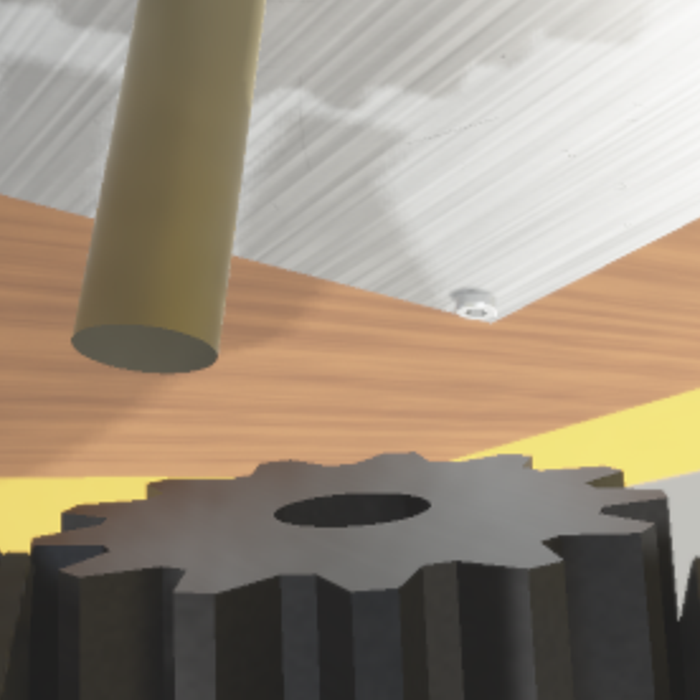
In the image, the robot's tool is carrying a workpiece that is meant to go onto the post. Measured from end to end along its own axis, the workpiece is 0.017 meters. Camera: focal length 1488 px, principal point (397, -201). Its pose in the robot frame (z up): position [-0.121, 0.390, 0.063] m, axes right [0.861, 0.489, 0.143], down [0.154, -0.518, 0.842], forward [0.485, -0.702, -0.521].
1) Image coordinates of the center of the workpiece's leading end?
(352, 509)
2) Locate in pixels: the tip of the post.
(144, 349)
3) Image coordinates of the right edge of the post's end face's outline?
(218, 357)
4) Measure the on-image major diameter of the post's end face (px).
148 px
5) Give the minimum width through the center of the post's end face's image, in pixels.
47 px
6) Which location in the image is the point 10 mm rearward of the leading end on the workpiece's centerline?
(360, 695)
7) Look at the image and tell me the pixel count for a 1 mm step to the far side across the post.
5.1
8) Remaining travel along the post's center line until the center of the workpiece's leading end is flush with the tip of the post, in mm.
8.0 mm
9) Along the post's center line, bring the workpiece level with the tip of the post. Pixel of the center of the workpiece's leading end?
(362, 372)
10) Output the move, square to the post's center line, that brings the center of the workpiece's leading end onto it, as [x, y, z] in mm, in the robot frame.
[-12.5, -5.1, -3.0]
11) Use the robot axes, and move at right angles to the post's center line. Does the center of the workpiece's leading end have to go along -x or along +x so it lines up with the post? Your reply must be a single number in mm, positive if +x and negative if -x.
-12.5
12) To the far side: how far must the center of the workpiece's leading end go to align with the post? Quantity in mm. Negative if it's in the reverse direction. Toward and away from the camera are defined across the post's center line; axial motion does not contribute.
-0.3
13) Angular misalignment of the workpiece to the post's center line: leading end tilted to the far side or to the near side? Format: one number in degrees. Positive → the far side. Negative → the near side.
-23
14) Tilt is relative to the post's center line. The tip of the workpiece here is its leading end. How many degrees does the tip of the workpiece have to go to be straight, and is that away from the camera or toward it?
23°, away from the camera
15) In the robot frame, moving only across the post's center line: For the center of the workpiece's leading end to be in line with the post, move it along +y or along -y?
-y
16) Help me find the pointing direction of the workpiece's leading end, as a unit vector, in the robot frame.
[-0.07, 0.30, -0.95]
